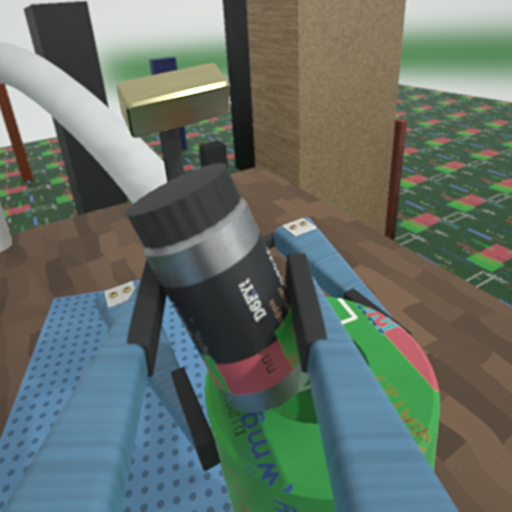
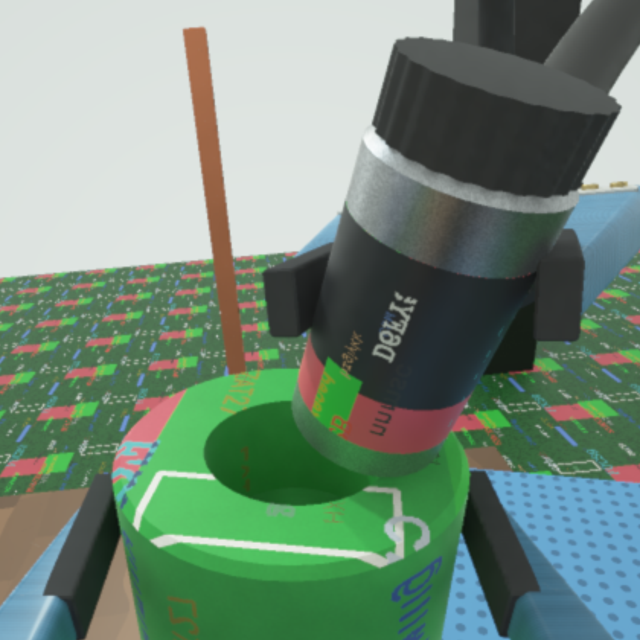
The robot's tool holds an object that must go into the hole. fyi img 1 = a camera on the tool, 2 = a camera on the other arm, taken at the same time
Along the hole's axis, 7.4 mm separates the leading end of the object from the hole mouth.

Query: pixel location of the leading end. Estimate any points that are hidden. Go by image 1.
(269, 372)

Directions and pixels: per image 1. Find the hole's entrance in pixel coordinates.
(309, 367)

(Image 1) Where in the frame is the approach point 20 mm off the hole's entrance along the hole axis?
(305, 329)

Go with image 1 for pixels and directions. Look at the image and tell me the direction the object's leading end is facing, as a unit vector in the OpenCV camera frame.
[0.40, 0.88, 0.25]

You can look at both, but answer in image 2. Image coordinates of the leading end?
(365, 420)

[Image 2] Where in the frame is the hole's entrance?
(296, 445)

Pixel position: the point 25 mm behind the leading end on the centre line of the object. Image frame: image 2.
(396, 342)

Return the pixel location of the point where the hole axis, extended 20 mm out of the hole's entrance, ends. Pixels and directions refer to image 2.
(296, 375)

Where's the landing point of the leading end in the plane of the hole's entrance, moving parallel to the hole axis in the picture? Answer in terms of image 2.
(363, 445)

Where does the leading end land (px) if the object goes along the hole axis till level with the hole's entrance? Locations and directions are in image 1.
(271, 386)

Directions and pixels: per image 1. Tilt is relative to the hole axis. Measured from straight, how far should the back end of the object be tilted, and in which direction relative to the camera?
8°, toward the camera

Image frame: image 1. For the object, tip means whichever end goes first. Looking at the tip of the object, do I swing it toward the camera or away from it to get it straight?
Away

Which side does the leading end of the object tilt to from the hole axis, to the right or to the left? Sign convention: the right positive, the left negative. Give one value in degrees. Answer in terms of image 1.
+16

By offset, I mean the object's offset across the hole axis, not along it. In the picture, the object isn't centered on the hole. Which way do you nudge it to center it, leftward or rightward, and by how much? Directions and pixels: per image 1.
Rightward, 15.6 mm

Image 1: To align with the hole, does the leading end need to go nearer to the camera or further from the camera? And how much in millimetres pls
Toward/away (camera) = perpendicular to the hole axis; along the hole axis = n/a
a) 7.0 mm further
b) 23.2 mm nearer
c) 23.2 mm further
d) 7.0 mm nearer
a
